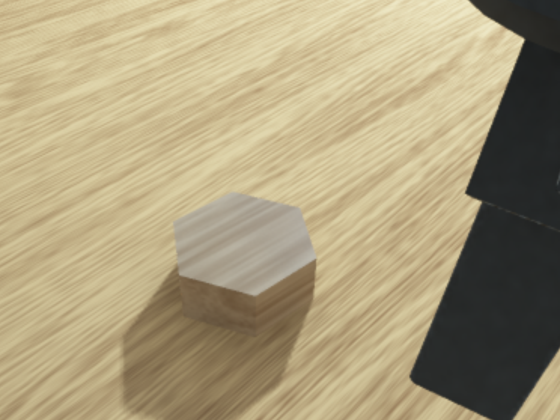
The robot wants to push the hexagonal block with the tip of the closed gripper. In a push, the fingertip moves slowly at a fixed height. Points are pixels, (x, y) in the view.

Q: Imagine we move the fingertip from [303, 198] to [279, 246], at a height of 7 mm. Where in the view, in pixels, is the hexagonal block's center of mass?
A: [243, 260]

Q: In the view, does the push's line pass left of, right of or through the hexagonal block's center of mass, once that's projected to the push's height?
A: Right of it

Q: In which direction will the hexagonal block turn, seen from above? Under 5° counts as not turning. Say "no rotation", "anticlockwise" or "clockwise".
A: clockwise
